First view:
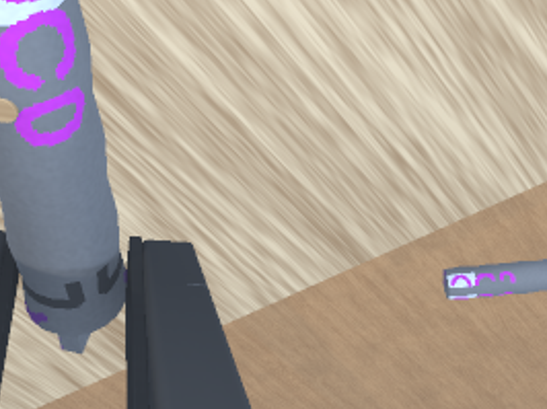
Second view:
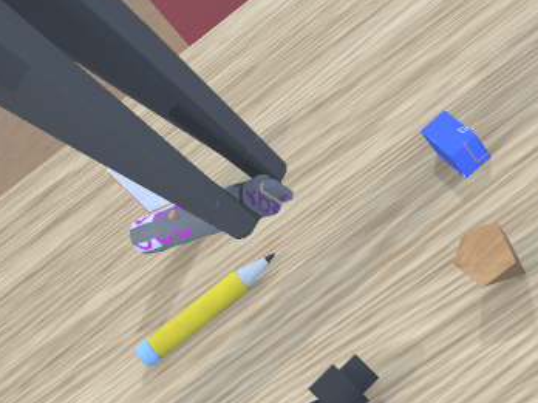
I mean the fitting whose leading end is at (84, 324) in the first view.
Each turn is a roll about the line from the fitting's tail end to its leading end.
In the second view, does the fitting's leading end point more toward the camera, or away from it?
toward
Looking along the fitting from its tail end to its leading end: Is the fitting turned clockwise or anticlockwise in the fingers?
clockwise
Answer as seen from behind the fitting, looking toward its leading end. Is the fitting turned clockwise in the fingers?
yes
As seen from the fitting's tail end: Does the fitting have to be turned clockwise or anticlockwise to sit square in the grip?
anticlockwise
